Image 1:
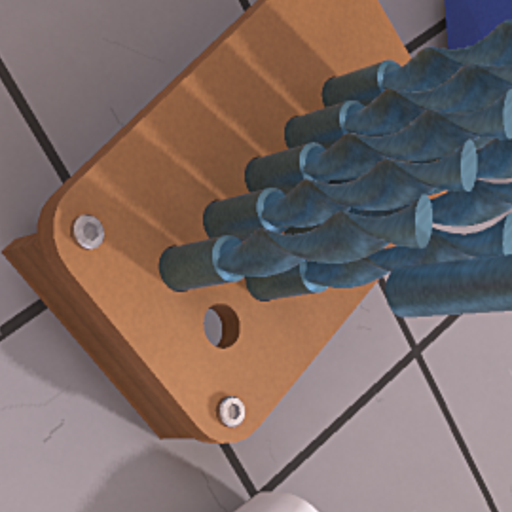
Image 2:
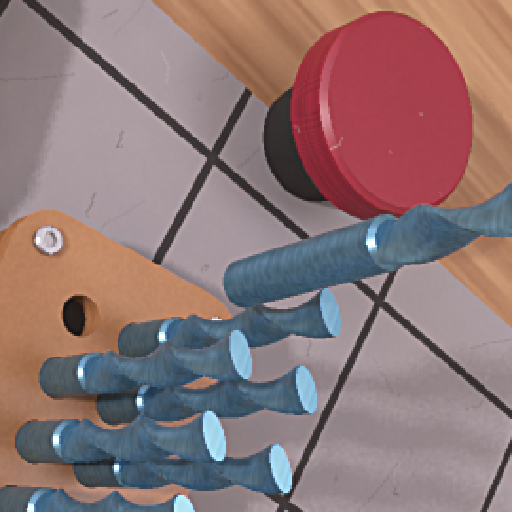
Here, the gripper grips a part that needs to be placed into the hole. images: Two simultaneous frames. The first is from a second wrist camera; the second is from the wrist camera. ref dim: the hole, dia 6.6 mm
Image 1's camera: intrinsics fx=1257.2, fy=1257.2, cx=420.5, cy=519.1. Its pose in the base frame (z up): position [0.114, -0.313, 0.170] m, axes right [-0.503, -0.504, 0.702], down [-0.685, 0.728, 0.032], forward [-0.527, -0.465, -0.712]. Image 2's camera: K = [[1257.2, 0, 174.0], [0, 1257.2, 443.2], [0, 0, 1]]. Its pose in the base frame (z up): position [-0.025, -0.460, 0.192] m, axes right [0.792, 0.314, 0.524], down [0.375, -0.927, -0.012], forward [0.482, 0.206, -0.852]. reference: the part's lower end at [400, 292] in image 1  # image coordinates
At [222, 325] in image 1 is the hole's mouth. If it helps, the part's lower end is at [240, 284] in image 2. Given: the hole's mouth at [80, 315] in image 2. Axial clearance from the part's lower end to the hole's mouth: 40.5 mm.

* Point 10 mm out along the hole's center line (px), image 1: [263, 320]
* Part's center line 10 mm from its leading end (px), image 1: [459, 287]
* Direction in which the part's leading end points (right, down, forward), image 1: [-0.70, -0.07, 0.71]
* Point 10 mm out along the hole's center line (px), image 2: [111, 309]
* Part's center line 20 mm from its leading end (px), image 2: [336, 257]
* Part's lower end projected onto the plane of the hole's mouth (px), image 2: [94, 315]
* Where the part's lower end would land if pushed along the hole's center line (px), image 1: [209, 319]
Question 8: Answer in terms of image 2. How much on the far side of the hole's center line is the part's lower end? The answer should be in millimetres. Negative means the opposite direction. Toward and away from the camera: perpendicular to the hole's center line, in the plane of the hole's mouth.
+2.4
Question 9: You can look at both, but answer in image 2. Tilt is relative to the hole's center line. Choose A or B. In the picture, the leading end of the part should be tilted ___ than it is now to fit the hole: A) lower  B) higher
B
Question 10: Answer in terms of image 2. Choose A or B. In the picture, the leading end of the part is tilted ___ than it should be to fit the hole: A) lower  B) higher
A
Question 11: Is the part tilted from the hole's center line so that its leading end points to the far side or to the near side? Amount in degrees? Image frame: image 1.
1° to the far side
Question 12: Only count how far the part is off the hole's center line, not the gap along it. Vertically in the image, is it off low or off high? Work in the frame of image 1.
High
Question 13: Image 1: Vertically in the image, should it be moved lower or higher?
Lower
